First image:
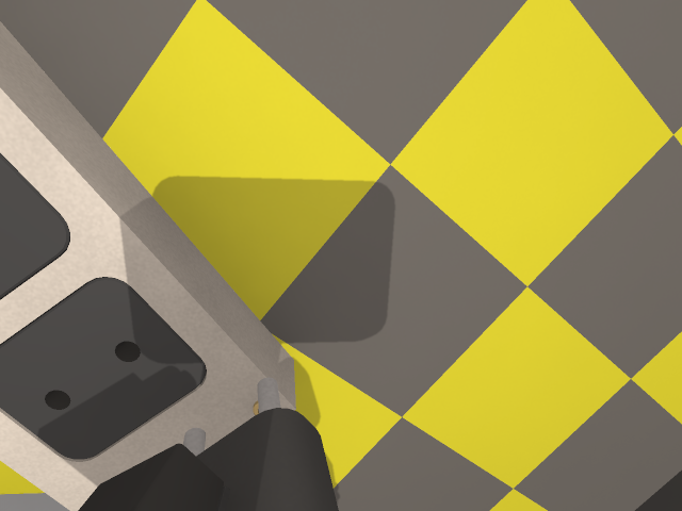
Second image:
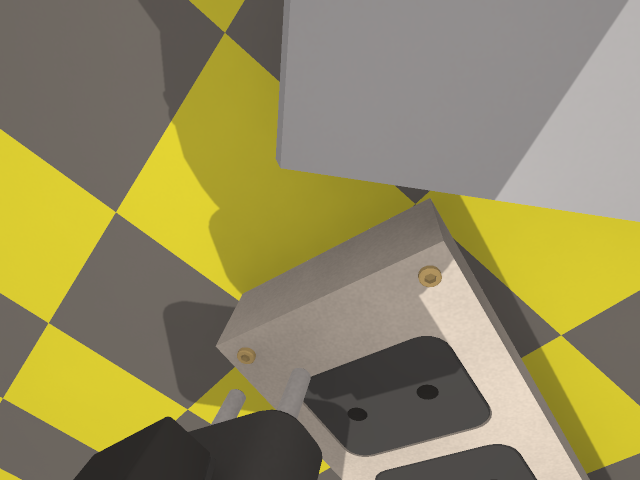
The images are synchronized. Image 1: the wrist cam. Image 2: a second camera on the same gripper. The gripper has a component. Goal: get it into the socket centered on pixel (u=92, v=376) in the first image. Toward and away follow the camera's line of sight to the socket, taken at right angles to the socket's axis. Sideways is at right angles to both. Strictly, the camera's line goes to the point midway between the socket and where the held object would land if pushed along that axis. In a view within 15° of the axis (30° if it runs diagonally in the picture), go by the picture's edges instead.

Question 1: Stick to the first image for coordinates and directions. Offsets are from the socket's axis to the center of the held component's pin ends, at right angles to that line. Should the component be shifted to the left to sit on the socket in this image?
Yes
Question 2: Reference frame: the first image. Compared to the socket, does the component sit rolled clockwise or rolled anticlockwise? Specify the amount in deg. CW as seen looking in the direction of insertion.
Clockwise, 1°
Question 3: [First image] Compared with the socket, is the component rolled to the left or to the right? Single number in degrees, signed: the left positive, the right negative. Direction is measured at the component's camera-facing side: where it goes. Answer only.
-1
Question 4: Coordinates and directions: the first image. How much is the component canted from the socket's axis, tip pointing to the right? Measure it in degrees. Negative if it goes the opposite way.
-6
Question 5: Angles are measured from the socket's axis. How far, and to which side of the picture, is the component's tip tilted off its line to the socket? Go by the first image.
6° to the left
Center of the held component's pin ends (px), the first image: (231, 409)
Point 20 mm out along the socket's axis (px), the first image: (39, 447)
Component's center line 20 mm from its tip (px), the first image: (229, 490)
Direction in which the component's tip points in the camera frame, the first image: [-0.23, -0.35, 0.91]
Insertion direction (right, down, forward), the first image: [-0.13, -0.32, 0.94]
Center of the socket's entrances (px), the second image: (391, 403)
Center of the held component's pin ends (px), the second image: (268, 384)
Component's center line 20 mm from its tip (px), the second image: (231, 466)
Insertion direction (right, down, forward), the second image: [0.13, -0.47, 0.87]
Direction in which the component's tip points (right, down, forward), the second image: [0.23, -0.42, 0.88]
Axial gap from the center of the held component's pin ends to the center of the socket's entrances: 4.8 mm
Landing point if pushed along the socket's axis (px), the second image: (273, 368)
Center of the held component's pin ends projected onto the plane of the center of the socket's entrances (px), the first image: (233, 395)
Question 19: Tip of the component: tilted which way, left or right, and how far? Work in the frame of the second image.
6° to the right
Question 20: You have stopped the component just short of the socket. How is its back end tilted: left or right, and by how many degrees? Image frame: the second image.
Left, 6°
